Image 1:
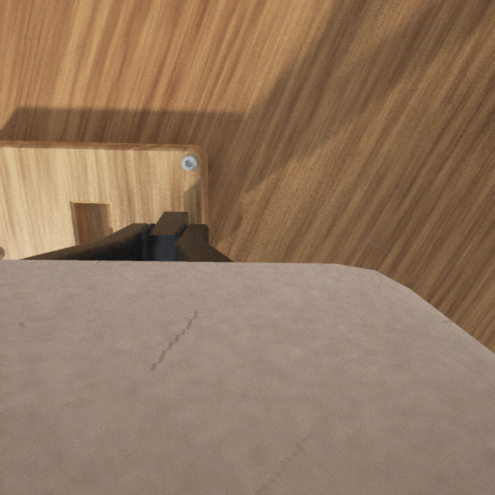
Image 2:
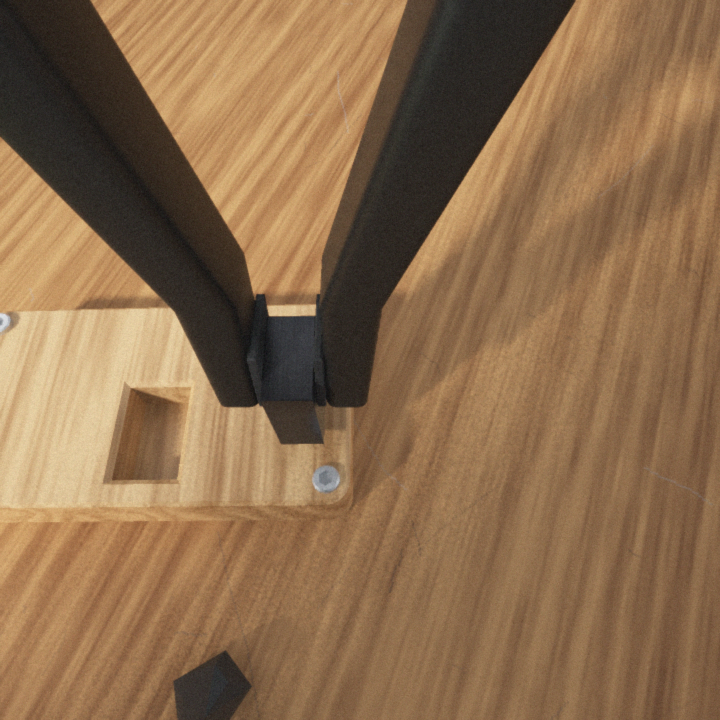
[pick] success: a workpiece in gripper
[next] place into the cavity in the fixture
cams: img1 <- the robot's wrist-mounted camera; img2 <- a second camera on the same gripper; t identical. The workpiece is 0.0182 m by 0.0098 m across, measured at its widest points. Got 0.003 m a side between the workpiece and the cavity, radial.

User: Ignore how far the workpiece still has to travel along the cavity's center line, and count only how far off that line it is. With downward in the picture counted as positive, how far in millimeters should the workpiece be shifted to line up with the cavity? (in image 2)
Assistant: +3 mm
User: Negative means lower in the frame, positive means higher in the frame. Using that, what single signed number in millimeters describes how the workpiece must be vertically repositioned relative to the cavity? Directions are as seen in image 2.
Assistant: -3 mm
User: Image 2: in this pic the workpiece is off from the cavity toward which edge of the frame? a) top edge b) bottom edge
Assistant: a
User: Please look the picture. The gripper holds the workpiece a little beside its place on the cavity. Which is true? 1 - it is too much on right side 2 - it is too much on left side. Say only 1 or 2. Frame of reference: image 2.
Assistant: 1
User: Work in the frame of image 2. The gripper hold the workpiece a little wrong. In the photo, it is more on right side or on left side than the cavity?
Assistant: Right side
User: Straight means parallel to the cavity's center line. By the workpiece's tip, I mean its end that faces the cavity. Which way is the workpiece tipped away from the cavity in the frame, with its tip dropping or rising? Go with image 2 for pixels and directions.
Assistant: rising
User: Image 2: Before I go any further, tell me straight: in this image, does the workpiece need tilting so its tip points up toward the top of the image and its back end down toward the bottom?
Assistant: No
